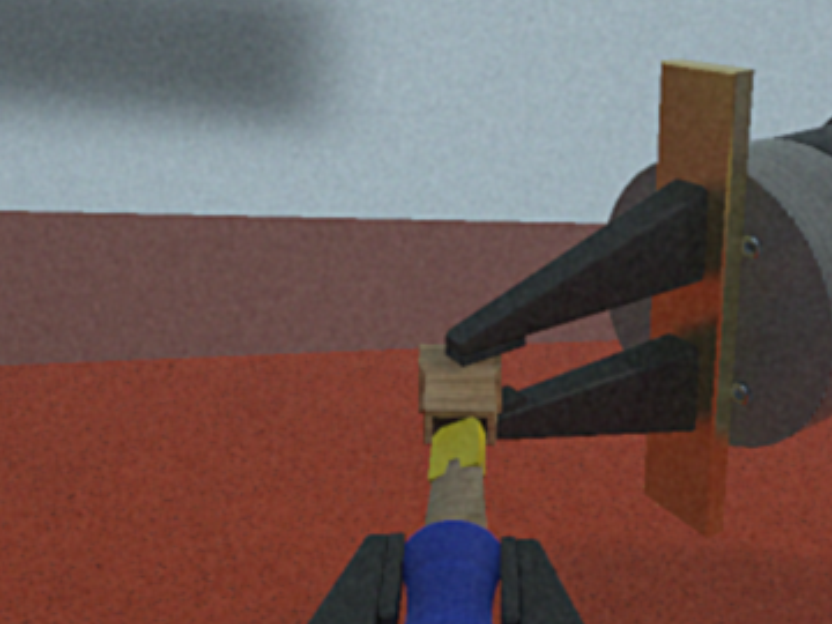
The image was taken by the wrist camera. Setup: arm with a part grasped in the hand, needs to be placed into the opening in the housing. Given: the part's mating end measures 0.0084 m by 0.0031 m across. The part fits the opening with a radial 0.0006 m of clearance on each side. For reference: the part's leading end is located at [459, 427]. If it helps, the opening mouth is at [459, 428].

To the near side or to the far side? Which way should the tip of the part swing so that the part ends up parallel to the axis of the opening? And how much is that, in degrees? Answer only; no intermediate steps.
3° to the far side

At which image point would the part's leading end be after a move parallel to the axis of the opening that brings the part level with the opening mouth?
[459, 426]

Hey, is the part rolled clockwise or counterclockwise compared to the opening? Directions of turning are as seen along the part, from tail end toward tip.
counterclockwise

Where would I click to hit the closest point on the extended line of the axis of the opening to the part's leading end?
[459, 428]

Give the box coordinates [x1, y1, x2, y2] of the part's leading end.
[442, 416, 477, 437]

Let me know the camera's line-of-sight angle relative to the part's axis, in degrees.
33

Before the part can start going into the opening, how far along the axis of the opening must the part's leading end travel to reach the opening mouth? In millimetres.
0.3 mm

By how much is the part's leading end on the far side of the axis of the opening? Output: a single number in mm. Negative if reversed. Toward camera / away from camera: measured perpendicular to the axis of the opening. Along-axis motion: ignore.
-0.3

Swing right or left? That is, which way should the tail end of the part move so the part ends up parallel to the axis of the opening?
right

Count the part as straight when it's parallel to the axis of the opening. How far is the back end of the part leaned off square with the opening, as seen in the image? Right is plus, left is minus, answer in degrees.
-2°

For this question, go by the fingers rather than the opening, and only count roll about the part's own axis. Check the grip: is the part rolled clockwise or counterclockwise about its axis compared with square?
counterclockwise

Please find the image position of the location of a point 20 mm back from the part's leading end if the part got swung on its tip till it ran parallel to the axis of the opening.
[459, 496]

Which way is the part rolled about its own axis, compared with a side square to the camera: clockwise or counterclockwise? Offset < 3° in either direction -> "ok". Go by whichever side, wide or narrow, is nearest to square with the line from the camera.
counterclockwise

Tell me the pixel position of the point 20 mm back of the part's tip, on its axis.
[455, 502]
